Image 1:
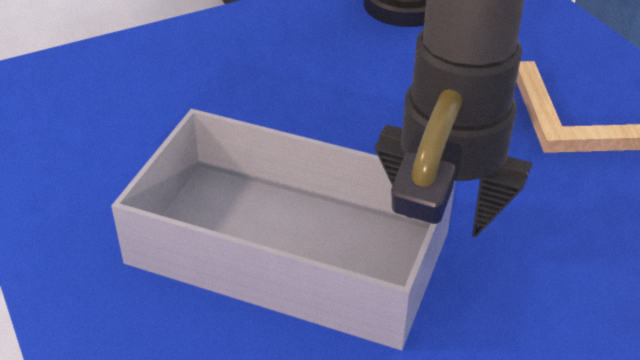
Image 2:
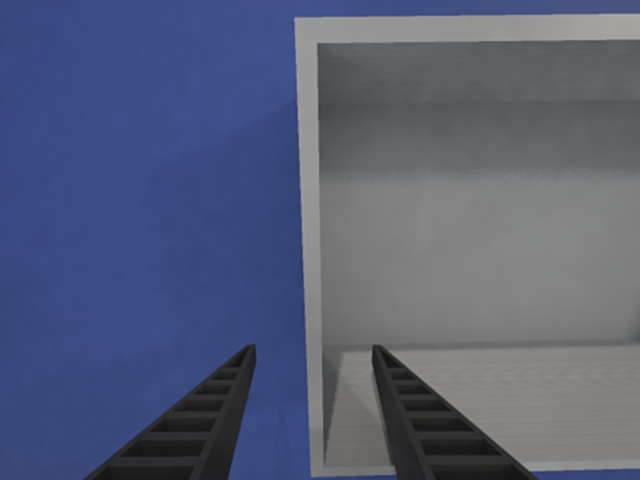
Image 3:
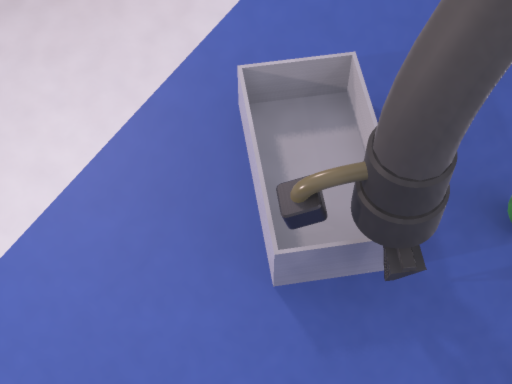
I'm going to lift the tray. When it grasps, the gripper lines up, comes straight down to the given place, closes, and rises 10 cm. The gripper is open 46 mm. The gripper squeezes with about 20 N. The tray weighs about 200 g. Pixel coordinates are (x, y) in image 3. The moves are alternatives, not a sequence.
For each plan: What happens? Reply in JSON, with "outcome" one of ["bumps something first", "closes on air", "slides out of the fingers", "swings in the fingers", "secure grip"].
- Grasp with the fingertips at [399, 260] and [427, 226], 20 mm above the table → {"outcome": "bumps something first"}
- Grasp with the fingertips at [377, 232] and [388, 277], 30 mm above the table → {"outcome": "secure grip"}
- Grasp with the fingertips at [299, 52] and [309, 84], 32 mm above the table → {"outcome": "secure grip"}
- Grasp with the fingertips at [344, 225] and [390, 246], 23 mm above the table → {"outcome": "bumps something first"}
